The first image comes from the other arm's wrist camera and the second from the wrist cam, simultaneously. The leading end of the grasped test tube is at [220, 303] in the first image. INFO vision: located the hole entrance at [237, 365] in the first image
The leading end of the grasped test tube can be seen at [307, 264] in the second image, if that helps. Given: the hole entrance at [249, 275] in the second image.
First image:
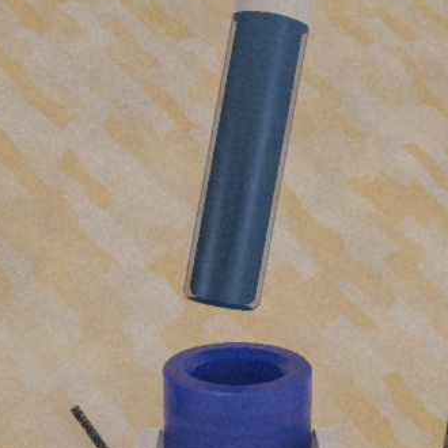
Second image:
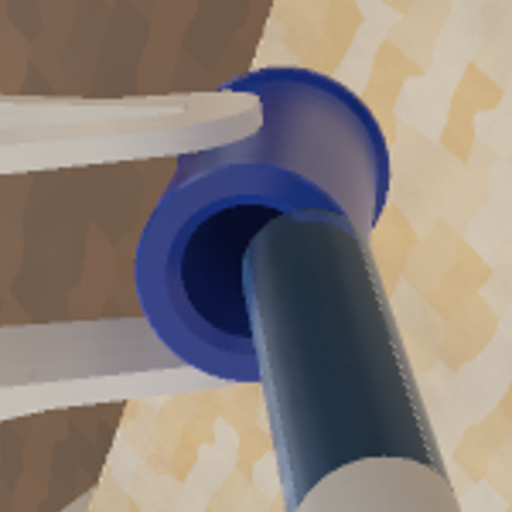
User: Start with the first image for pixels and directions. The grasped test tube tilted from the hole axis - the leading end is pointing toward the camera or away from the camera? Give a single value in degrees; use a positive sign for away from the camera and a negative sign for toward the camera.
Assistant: -9

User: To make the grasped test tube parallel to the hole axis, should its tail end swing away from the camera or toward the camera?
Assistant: toward

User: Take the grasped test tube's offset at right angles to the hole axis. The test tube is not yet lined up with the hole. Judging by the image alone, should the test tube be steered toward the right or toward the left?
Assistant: Toward the right

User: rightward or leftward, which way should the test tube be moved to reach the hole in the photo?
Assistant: rightward

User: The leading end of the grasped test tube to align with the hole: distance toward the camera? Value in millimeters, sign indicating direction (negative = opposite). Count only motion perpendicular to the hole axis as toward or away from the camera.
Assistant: 7.0

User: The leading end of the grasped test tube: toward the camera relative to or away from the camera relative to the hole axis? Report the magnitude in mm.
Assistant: away, 7.0 mm

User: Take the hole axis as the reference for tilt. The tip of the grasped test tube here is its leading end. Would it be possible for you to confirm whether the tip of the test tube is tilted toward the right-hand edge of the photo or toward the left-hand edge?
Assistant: It is tilted toward the left-hand edge.

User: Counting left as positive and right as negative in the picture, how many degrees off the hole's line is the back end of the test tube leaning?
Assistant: -10°
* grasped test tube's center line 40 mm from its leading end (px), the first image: [262, 69]
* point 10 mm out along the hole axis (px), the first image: [237, 304]
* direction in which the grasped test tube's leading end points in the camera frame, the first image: [-0.18, 0.98, 0.00]
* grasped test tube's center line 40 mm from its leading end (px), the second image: [362, 476]
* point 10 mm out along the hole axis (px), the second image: [239, 304]
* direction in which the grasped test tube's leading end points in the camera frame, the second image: [-0.21, -0.36, 0.91]
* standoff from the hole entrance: 8.3 mm
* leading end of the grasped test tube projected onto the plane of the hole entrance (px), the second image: [312, 241]
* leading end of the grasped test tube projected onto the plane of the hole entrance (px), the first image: [220, 350]
